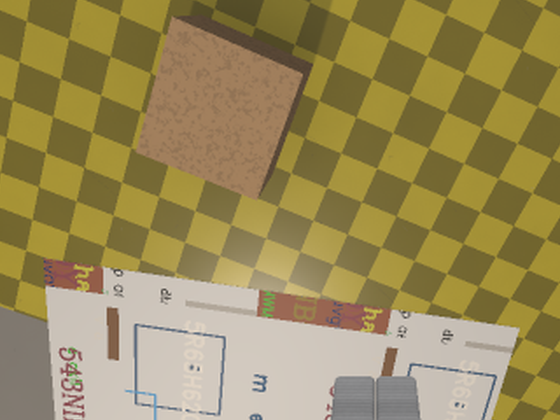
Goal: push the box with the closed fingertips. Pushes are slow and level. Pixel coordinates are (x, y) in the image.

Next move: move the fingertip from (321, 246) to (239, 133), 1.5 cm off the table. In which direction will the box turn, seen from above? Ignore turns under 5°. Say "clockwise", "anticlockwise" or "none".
clockwise
